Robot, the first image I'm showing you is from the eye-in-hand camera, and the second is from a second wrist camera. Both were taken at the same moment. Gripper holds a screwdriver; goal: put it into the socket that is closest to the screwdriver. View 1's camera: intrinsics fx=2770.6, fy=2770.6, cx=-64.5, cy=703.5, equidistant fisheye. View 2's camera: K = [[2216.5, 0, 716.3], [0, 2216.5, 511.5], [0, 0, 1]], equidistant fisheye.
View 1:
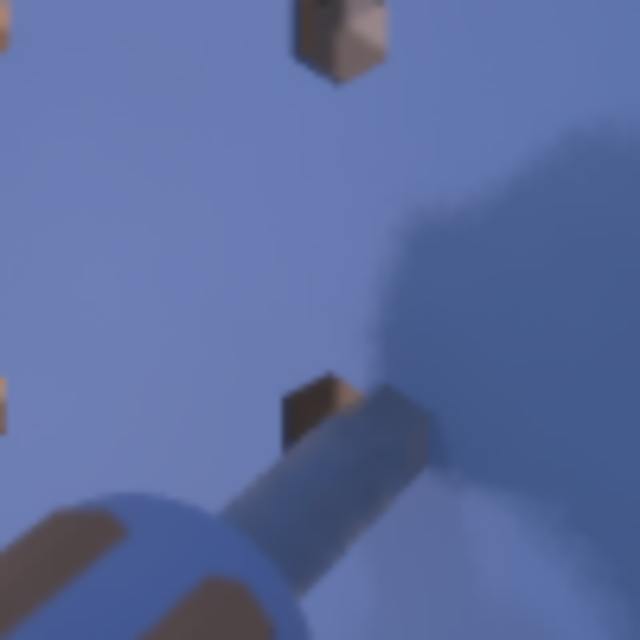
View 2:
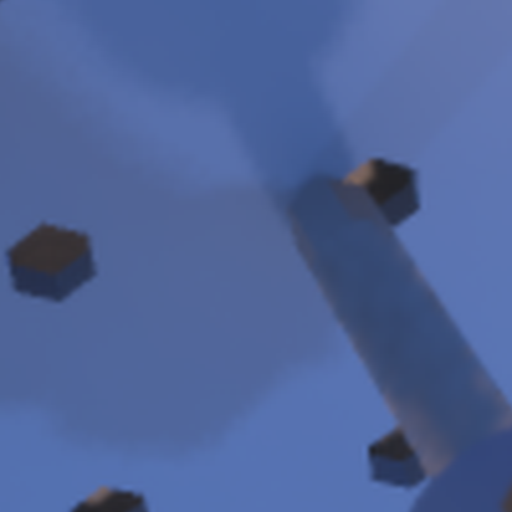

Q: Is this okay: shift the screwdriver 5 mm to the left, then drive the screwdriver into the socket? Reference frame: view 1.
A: Not yet. Swing the screwdriver's rear end 6.0° to the right and 5.3° toward the top of the picture, pivoting on its tip. Then make that move, and guide it straight in.
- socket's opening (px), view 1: [328, 427]
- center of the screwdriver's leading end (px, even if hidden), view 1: [387, 433]
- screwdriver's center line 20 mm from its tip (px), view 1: [313, 504]
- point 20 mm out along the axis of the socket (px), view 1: [278, 474]
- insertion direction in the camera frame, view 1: [0.31, -0.27, 0.91]
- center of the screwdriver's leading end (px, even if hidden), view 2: [327, 212]
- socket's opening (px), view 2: [377, 197]
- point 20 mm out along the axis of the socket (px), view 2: [424, 323]
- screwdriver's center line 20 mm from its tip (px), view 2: [392, 316]
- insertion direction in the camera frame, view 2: [-0.31, -0.64, 0.70]
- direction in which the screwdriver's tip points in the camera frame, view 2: [-0.41, -0.54, 0.73]
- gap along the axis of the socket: 1 mm
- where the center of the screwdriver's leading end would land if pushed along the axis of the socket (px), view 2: [325, 207]
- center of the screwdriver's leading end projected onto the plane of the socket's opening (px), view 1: [389, 431]
